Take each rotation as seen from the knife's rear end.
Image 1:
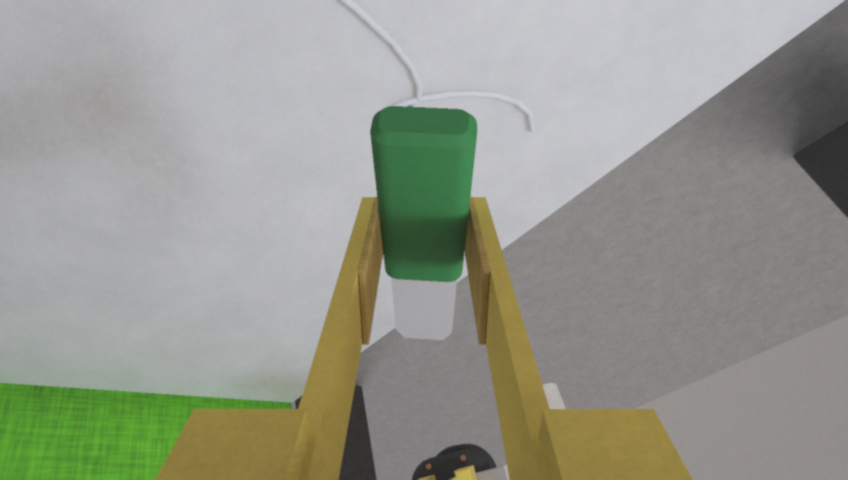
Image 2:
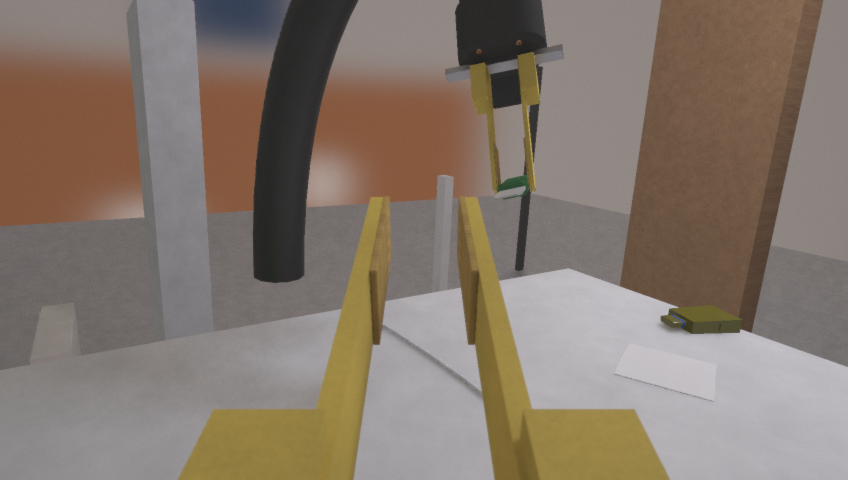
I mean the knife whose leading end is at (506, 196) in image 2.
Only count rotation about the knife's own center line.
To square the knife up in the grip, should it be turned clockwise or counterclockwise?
counterclockwise

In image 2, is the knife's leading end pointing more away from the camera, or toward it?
toward
